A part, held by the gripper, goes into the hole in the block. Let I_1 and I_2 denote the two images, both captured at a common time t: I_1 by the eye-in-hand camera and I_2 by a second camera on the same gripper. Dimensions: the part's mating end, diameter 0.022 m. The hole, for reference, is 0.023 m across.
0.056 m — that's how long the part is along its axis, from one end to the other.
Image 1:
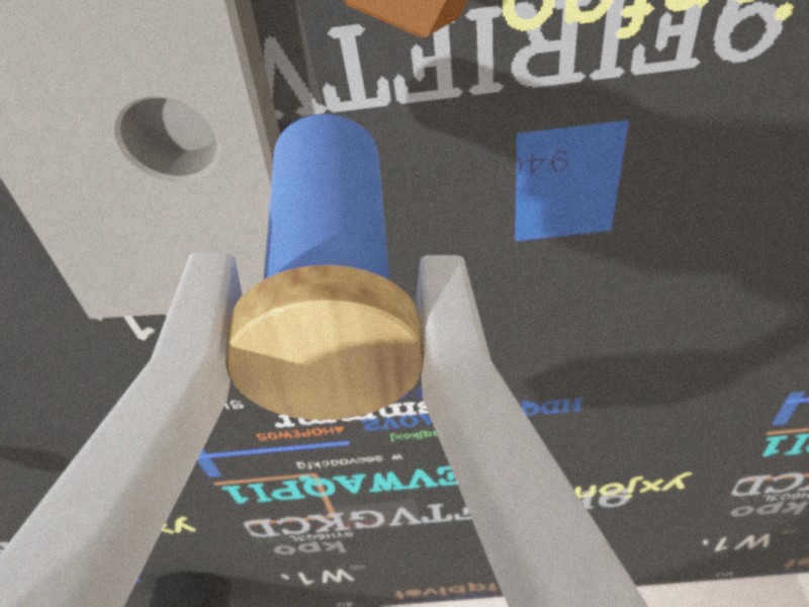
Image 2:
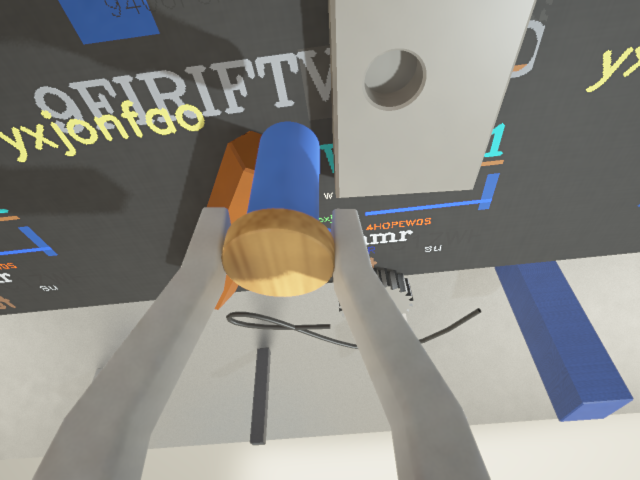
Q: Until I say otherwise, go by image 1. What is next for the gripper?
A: Shift the part 34.8 mm left and 25.0 mm away from the camera. Then push it straight in.
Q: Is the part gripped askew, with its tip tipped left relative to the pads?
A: yes
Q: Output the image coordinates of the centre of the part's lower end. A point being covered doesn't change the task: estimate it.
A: [326, 154]
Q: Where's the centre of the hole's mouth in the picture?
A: [168, 141]
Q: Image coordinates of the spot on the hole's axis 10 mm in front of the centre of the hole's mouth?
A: [160, 166]
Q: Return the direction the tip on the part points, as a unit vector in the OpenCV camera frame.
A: [-0.08, -0.75, 0.66]
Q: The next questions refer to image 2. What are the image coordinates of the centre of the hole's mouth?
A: [394, 81]
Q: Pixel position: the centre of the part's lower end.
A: [290, 144]
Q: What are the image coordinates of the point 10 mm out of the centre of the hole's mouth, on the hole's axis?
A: [398, 94]
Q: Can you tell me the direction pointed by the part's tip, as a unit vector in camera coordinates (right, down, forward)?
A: [0.00, -0.76, 0.65]
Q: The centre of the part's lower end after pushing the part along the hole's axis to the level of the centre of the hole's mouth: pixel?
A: [291, 111]
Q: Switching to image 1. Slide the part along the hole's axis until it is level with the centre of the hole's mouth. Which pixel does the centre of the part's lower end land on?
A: [330, 94]
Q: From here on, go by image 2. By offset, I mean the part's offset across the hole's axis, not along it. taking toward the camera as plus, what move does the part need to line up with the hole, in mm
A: +5.0 mm
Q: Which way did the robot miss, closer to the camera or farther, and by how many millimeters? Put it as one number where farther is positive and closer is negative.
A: +5.0 mm
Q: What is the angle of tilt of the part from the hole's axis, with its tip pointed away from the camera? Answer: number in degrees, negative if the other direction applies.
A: 0
